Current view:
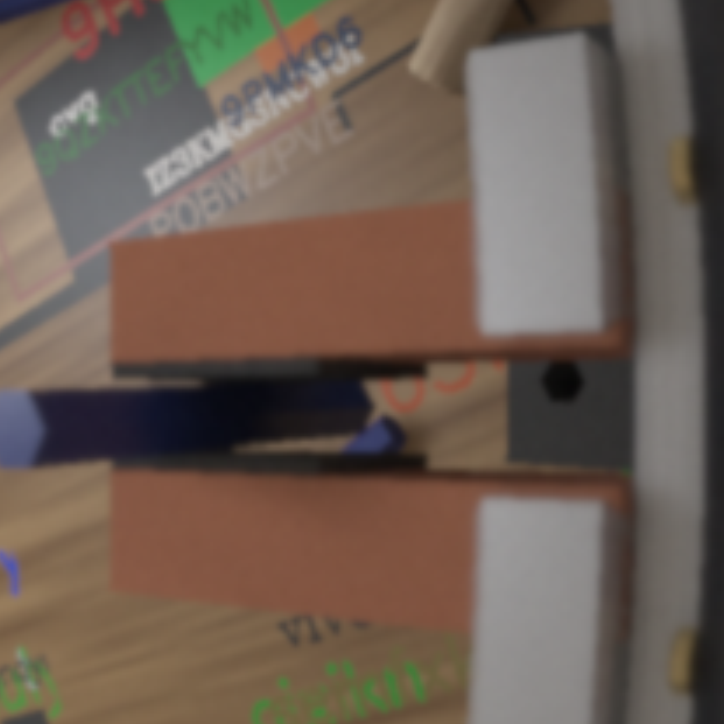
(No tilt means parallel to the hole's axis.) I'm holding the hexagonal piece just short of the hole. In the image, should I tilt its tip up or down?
Up
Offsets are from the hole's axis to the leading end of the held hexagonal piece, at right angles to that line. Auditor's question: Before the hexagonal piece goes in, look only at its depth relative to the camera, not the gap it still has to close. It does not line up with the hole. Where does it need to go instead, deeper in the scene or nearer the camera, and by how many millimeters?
Nearer the camera, 4 mm
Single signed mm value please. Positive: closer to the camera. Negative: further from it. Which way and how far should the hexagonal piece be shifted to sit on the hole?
4
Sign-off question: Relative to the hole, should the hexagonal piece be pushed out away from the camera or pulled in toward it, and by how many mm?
In toward the camera, 4 mm
